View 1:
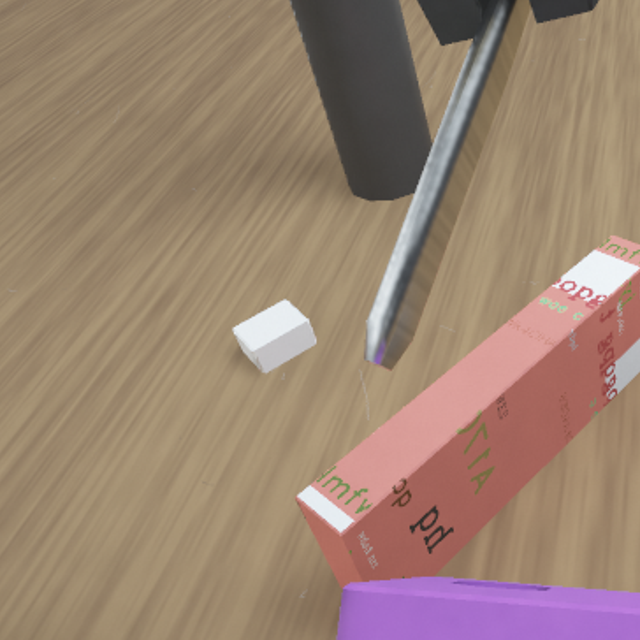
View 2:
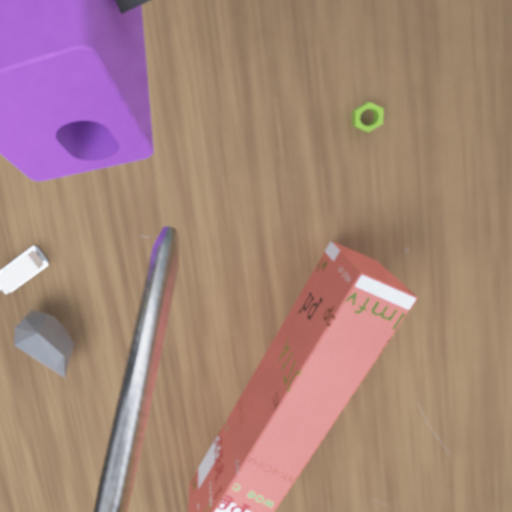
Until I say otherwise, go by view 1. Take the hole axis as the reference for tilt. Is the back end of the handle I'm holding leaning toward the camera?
Yes.
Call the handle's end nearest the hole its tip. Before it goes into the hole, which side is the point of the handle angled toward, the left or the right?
It's angled toward the left.
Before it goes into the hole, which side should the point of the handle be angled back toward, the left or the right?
It should be angled back toward the right.
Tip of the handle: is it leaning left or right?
Left.
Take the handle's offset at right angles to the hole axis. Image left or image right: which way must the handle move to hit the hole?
Image right
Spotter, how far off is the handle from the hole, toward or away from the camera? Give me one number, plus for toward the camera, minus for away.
+1 mm
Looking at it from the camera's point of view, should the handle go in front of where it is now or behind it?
behind
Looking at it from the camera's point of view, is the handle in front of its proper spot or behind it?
front
